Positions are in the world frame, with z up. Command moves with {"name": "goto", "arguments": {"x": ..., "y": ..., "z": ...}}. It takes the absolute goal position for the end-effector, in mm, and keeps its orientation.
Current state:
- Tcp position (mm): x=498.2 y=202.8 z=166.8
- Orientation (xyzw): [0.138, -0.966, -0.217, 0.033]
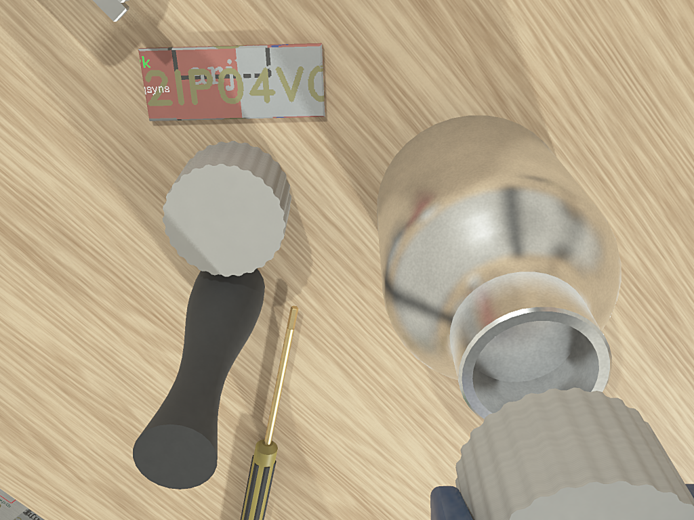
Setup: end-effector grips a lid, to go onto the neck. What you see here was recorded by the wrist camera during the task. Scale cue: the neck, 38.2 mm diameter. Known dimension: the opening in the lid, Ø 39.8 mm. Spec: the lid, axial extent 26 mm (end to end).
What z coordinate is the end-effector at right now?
166.8 mm
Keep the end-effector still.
{"name": "goto", "arguments": {"x": 498.2, "y": 202.8, "z": 166.8}}
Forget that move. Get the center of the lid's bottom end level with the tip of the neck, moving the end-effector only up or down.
{"name": "goto", "arguments": {"x": 498.2, "y": 202.8, "z": 137.9}}
